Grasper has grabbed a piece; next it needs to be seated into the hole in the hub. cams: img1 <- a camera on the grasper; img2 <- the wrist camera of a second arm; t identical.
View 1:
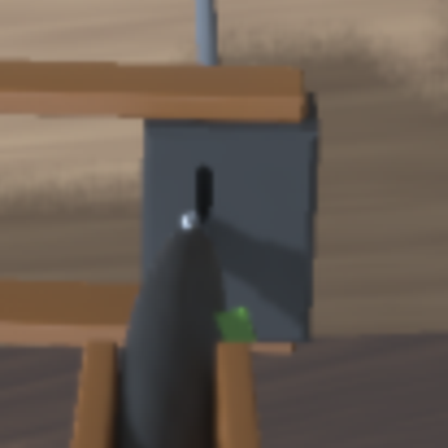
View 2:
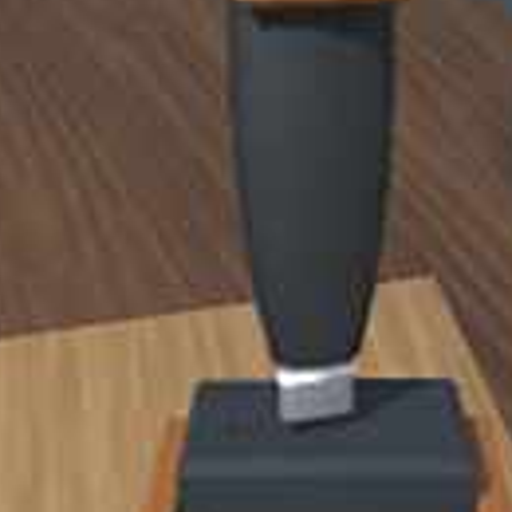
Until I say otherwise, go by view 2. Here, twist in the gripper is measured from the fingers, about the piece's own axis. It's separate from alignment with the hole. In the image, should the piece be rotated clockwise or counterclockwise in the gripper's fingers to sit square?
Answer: clockwise
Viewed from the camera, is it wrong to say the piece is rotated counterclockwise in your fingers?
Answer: No
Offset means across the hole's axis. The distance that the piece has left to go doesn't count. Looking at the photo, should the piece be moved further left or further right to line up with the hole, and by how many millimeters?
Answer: Further left, 4.8 mm
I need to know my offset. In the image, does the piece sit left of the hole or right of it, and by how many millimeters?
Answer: Right of it, 4.8 mm
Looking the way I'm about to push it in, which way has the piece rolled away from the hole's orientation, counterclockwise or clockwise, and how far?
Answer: Counterclockwise, 19°.
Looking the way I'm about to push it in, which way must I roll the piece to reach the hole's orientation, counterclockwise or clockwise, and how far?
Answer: Clockwise, 19°.
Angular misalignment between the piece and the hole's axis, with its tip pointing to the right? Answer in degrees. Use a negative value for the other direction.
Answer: 0
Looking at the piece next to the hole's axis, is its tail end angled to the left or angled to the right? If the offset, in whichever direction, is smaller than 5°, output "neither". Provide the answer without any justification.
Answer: neither
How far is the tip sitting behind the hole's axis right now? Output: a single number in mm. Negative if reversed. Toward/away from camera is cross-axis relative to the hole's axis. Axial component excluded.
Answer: -0.6
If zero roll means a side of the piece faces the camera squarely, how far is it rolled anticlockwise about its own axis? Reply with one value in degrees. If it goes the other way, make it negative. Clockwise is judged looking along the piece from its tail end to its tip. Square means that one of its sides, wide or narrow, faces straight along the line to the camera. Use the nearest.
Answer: 19
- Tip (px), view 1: [198, 239]
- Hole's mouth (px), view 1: [203, 195]
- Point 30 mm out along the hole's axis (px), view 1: [195, 303]
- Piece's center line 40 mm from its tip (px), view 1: [169, 401]
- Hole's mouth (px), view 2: [266, 430]
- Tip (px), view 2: [317, 413]
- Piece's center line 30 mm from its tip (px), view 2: [313, 100]
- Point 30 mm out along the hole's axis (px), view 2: [260, 118]
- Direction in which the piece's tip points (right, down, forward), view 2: [0.01, 0.92, 0.38]
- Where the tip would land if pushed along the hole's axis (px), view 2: [317, 431]
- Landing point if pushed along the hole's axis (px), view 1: [199, 233]
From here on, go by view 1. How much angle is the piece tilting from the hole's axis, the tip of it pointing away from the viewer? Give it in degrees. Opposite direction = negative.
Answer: 0
